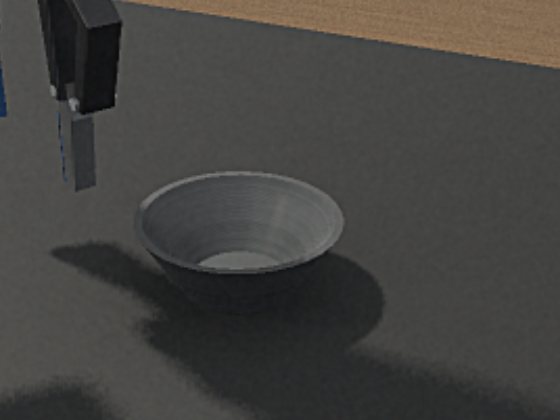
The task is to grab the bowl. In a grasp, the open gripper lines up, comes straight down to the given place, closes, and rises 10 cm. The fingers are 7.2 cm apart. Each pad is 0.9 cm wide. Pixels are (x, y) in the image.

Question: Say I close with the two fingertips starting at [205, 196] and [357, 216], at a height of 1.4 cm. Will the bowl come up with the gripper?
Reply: No.
